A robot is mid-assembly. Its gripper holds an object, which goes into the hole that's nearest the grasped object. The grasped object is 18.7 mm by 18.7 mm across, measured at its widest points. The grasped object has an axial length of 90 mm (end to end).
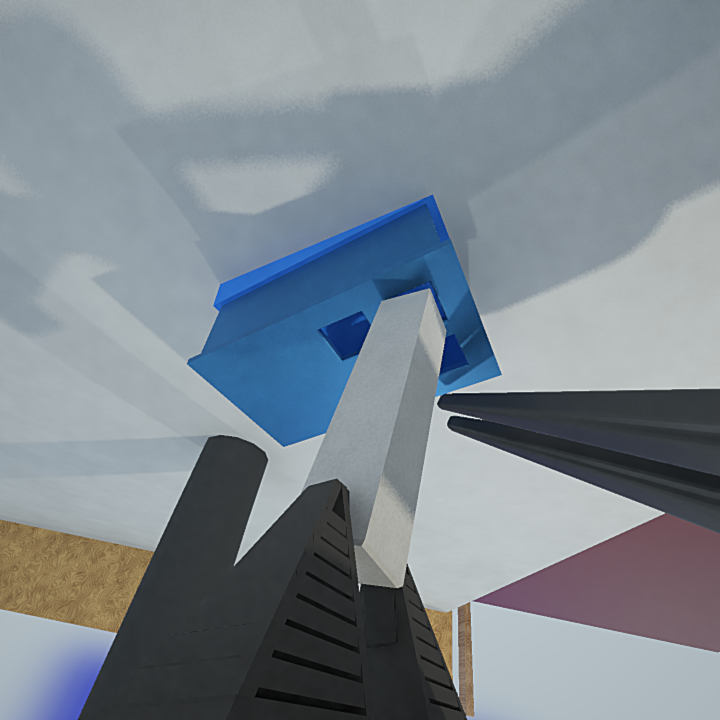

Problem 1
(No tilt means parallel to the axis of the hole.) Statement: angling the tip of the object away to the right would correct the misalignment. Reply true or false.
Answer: false
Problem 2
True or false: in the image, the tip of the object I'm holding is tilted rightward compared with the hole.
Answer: True
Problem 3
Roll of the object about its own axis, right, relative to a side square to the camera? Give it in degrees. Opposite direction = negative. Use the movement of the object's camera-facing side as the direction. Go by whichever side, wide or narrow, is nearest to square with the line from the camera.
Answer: -34
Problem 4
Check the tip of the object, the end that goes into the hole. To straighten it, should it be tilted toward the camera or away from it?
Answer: Toward the camera
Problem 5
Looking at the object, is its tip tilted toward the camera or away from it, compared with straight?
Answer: away
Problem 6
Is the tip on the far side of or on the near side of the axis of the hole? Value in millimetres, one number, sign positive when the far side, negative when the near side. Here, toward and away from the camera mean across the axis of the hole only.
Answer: -2.0
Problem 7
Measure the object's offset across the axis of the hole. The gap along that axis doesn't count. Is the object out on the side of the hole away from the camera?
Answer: No
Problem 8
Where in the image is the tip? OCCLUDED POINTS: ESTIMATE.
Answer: x=414, y=314
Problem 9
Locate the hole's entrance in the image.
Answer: x=414, y=312
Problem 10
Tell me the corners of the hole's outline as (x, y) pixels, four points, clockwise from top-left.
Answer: x=381, y=303, x=429, y=282, x=447, y=320, x=401, y=338
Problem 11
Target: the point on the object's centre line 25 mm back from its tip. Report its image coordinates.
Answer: x=401, y=358
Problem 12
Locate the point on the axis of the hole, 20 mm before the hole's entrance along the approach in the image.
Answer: x=421, y=346
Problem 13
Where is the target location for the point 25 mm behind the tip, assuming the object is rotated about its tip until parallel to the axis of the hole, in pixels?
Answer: x=423, y=361
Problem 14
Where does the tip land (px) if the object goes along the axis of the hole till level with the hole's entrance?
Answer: x=413, y=308
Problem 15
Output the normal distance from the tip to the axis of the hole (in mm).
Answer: 2.0 mm
